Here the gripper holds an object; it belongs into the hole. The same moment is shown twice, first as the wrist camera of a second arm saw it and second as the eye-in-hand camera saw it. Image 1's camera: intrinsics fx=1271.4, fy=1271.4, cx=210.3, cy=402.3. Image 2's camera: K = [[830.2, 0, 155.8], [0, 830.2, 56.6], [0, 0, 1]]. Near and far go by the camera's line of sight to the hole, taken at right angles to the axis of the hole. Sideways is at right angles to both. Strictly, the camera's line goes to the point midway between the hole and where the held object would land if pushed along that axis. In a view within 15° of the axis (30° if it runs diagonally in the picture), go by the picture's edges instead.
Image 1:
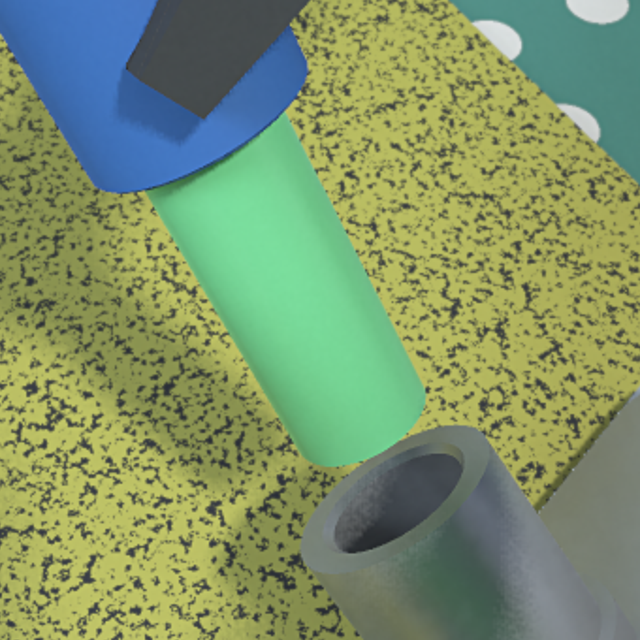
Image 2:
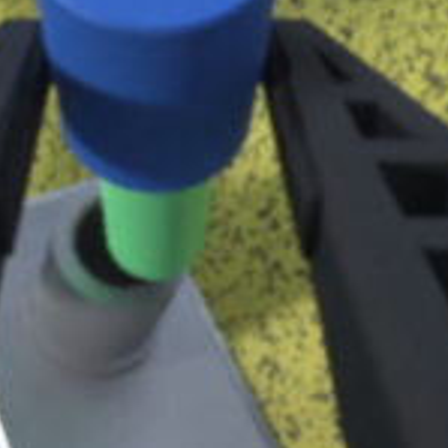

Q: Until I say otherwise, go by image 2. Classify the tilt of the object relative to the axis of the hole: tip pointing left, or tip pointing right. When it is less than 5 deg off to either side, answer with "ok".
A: right

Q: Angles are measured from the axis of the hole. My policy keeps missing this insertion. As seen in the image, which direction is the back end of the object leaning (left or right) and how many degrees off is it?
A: Left, 10 degrees

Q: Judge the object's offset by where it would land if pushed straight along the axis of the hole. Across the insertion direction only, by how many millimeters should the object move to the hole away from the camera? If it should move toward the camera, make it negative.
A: +1.0 mm

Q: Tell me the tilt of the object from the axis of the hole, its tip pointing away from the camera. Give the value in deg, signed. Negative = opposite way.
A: +9

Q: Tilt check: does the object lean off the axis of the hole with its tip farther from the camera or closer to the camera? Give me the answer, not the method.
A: farther

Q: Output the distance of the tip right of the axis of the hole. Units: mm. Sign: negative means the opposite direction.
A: +4.9

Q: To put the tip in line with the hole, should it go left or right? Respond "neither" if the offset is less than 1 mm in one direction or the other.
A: left

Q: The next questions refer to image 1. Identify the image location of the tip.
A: x=359, y=416

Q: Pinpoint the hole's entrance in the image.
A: x=392, y=496

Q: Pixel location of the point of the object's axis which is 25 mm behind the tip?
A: x=272, y=258

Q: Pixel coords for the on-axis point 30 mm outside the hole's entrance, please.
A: x=255, y=305

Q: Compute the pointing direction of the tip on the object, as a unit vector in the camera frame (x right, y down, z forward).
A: [0.46, 0.73, 0.51]

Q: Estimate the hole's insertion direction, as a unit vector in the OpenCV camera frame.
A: [0.57, 0.76, 0.30]

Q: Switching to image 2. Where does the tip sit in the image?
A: x=156, y=232

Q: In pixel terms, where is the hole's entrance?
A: x=123, y=239

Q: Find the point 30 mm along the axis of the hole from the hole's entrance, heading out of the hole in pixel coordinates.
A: x=159, y=156

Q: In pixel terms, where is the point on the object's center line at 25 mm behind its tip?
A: x=156, y=168

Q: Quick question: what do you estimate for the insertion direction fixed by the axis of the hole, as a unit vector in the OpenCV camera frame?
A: [-0.22, 0.62, 0.76]

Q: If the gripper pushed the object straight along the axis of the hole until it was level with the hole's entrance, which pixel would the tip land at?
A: x=145, y=255

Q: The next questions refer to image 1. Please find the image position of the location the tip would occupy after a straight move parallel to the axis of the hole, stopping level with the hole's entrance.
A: x=399, y=473

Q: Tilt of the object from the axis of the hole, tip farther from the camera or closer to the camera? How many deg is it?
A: 13 deg farther

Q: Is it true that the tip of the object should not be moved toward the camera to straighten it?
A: No

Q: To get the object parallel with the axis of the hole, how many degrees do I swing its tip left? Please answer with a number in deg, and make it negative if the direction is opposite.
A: -5

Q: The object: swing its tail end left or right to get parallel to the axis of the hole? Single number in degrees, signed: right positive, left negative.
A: -5
